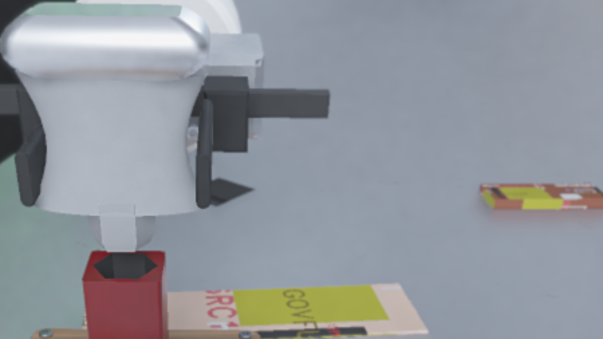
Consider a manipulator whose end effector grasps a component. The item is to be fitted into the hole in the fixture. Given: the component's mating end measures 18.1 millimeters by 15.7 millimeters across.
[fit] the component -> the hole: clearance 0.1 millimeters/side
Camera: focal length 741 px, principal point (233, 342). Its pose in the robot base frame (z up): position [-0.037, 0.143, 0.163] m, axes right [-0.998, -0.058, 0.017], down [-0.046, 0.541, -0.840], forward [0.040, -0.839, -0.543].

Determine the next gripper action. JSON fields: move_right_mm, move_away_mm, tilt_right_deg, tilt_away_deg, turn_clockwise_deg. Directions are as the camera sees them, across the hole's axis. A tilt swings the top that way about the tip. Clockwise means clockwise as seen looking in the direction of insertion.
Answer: {"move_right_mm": 0.0, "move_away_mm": 0.0, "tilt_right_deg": 0, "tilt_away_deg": 0, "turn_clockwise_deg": 0}
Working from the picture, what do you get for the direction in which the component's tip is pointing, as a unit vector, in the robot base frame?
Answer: [0.00, 0.00, -1.00]
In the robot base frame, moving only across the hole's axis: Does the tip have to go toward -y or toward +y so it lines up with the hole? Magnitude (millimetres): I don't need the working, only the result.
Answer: 0.0 mm
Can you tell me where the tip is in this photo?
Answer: (123, 241)
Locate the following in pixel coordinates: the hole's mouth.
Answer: (125, 265)
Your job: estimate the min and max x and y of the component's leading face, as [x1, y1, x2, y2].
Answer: [97, 231, 149, 251]
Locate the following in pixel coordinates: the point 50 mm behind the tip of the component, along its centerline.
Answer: (110, 48)
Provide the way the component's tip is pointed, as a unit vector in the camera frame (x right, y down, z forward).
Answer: [-0.02, 0.84, 0.54]
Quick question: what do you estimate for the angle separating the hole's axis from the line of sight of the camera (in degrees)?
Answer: 63°
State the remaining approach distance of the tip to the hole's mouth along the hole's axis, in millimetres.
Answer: 7.4 mm
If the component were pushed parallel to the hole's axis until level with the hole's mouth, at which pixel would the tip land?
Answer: (125, 265)
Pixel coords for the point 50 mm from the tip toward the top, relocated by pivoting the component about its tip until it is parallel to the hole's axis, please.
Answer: (110, 48)
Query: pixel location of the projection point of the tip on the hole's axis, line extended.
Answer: (123, 241)
